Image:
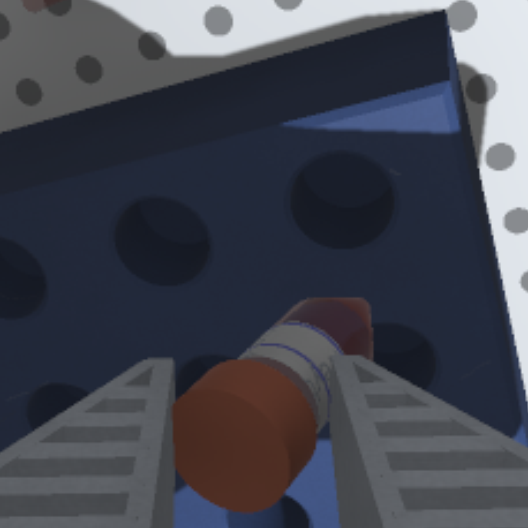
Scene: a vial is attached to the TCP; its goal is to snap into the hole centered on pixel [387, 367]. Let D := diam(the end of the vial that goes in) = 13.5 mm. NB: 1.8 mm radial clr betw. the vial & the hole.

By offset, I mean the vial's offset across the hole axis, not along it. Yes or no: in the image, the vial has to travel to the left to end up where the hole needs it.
No
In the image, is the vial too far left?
Yes
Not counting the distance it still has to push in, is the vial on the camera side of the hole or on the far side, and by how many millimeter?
On the camera side, 24.5 mm.
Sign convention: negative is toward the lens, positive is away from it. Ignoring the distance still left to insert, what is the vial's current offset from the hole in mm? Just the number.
-24.5
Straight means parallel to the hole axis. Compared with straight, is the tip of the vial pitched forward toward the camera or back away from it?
The tip is pitched back away from the camera.
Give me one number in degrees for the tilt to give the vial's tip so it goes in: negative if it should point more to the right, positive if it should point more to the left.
+18.1°
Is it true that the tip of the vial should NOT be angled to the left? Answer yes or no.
no
